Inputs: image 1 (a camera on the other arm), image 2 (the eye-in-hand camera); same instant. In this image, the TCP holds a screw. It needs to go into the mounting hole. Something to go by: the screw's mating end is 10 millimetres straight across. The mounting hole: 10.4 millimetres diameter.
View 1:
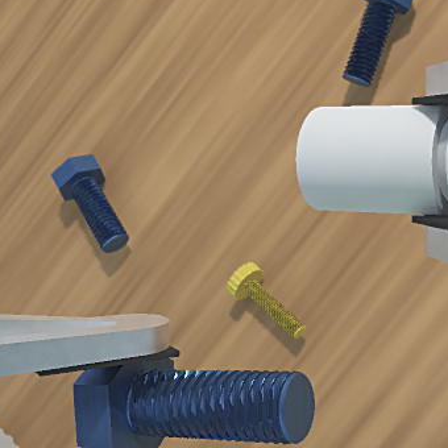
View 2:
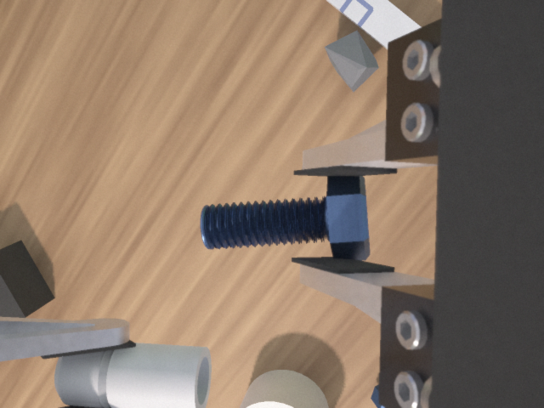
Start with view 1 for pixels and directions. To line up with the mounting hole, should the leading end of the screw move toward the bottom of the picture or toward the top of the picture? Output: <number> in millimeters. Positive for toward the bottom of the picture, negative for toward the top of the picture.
-35
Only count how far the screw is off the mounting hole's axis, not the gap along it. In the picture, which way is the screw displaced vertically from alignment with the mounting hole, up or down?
Down
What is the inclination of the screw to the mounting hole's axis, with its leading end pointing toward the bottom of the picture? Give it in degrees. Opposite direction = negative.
-6
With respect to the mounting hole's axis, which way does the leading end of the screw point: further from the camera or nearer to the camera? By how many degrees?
1° further
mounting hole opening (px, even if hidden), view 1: [322, 158]
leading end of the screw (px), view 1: [299, 407]
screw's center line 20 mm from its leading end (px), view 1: [181, 403]
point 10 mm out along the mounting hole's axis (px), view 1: [263, 157]
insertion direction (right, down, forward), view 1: [0.90, 0.00, -0.44]
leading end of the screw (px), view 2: [206, 227]
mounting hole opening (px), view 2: [203, 380]
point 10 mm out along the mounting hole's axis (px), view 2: [247, 383]
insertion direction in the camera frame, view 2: [-0.99, -0.02, 0.14]
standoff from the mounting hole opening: 1 mm
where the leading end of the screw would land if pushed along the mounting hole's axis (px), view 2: [201, 227]
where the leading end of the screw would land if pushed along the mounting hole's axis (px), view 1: [306, 408]
